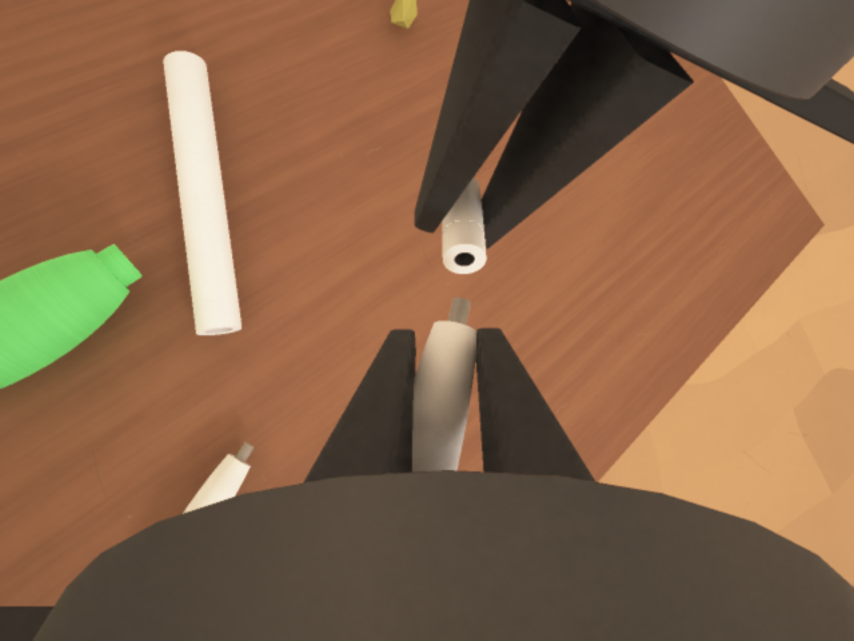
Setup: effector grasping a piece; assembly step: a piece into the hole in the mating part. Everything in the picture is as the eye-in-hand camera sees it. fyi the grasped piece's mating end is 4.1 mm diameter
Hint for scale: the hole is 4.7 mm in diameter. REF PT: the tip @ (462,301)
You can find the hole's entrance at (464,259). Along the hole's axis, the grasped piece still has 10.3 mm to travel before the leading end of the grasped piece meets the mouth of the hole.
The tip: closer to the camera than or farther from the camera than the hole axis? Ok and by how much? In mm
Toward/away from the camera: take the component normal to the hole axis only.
Farther, 1.8 mm
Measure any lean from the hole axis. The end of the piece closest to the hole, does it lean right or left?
It leans right.
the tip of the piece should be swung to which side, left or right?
left
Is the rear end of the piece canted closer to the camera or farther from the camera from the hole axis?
Farther
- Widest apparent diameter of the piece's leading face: 19 px
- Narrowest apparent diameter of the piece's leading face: 7 px
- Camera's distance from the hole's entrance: 10.6 cm
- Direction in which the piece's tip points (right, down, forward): [0.23, -0.92, 0.31]
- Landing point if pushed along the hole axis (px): (460,265)
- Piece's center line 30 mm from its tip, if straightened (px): (468,436)
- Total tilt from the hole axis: 22 deg
